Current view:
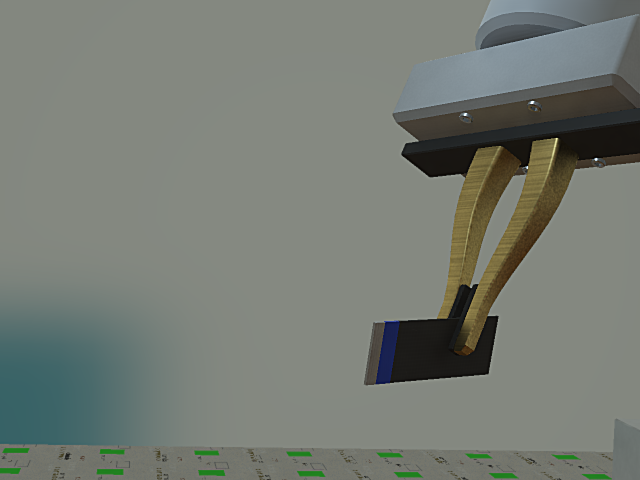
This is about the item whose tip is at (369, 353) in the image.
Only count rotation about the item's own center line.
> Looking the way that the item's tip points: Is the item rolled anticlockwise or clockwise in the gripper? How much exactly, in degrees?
16 degrees anticlockwise
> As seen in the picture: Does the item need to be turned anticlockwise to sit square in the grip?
yes
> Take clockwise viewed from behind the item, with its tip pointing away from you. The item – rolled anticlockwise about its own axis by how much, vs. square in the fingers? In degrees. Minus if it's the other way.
16
